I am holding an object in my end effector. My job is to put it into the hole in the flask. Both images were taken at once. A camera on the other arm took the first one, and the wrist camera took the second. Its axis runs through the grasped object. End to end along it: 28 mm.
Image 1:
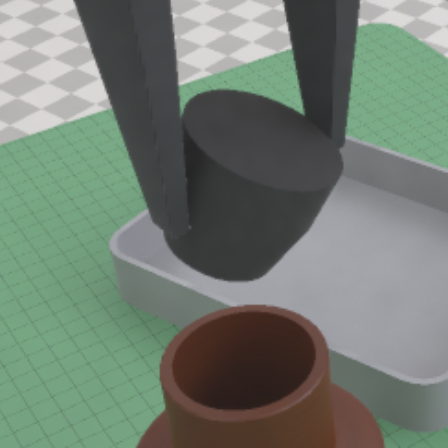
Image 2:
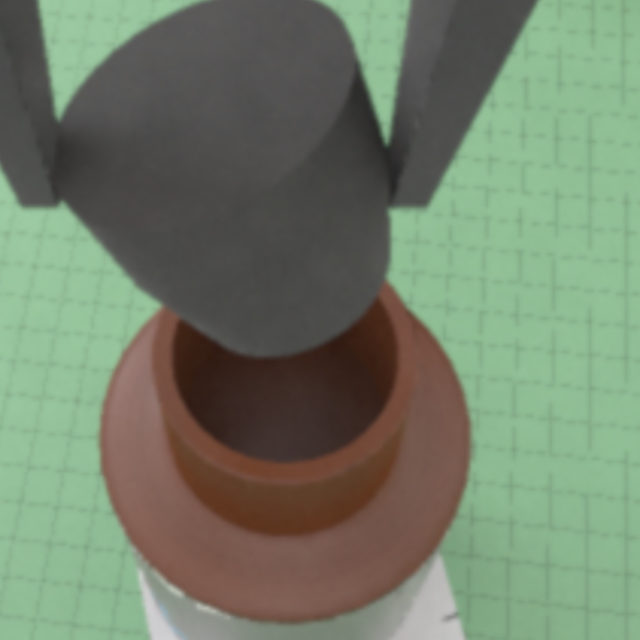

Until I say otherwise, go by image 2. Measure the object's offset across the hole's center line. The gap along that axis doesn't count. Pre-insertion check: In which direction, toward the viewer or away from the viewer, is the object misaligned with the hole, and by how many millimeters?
Toward the viewer, 2.7 mm
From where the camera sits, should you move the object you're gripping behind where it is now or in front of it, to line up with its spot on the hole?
Behind
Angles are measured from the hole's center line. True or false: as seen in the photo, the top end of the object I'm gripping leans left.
True
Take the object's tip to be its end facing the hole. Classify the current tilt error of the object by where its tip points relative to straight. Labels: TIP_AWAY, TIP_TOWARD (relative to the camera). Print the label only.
TIP_TOWARD
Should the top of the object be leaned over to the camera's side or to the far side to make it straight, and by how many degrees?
To the camera's side, 14.5 degrees.
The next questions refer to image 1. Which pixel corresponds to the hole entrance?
(244, 358)
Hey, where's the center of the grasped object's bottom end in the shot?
(219, 243)
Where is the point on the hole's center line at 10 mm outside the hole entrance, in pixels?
(239, 325)
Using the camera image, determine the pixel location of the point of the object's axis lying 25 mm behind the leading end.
(260, 148)
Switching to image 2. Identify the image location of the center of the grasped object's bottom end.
(292, 271)
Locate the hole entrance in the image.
(284, 352)
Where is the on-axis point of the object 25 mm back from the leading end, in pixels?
(206, 121)
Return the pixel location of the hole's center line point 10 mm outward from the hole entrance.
(284, 324)
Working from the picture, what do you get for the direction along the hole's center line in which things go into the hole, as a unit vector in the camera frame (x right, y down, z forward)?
[0.04, 0.43, 0.90]
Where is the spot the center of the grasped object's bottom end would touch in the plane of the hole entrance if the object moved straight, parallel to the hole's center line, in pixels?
(290, 370)
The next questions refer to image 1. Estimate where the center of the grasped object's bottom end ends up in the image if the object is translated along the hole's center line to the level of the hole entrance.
(234, 354)
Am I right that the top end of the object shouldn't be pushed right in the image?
Yes
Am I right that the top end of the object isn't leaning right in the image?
No
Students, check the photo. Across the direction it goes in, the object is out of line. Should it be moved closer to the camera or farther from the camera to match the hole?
Closer
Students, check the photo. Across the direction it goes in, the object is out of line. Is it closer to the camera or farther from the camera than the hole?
Farther
